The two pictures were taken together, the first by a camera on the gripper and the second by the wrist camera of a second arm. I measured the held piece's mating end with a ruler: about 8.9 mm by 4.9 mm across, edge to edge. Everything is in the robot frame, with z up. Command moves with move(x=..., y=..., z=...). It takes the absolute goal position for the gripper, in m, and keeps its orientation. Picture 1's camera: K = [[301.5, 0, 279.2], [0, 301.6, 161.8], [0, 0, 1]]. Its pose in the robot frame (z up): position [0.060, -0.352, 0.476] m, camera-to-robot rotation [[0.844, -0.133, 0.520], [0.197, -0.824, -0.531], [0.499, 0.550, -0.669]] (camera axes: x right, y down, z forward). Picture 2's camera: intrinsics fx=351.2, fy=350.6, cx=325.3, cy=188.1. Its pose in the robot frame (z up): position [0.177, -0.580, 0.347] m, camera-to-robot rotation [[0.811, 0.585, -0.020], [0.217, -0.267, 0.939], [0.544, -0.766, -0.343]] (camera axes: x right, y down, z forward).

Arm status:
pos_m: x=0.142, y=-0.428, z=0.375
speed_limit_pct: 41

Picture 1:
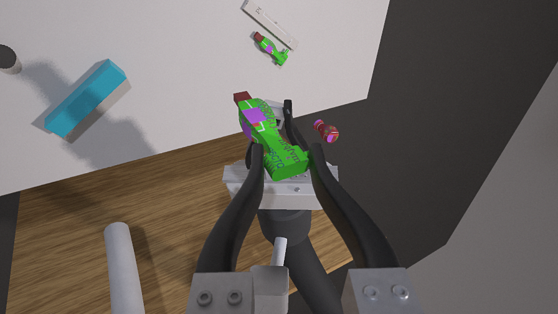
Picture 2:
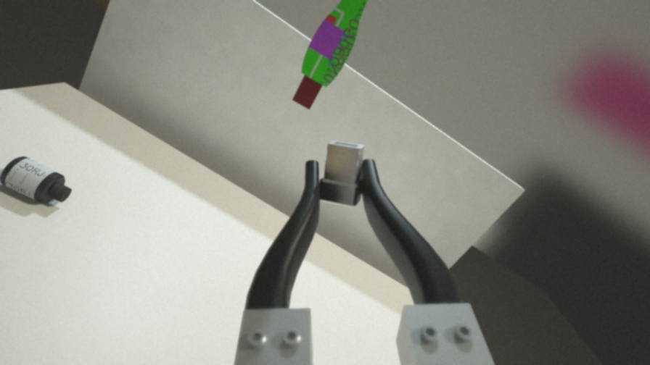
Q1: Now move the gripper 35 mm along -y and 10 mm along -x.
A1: move(x=0.132, y=-0.463, z=0.375)
